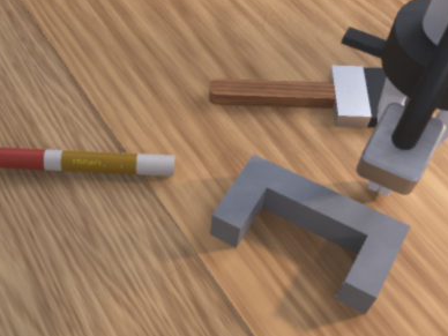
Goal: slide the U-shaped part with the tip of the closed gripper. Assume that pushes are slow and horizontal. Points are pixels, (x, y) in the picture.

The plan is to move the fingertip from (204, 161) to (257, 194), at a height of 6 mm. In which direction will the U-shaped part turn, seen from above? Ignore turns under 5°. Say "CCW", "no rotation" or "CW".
no rotation
